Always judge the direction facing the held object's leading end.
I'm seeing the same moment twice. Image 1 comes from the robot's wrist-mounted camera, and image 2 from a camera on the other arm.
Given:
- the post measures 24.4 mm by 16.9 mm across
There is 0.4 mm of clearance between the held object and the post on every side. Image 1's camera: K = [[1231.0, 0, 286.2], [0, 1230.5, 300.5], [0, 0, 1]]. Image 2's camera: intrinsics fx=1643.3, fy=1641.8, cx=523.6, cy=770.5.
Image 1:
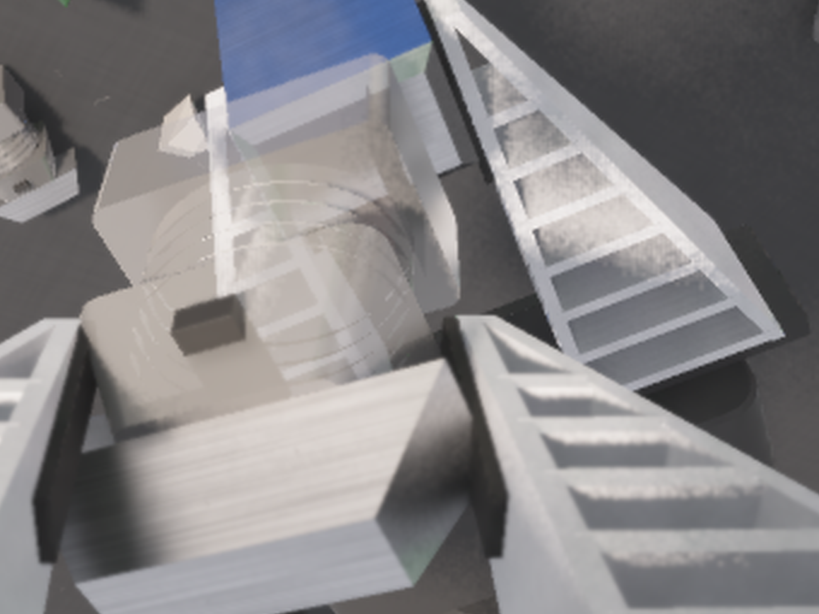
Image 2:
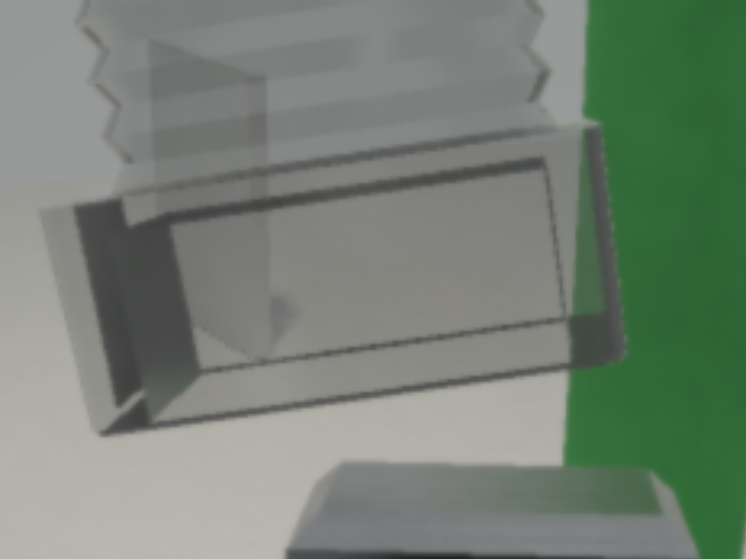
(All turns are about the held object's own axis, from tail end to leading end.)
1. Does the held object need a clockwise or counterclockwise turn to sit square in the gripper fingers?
Counterclockwise
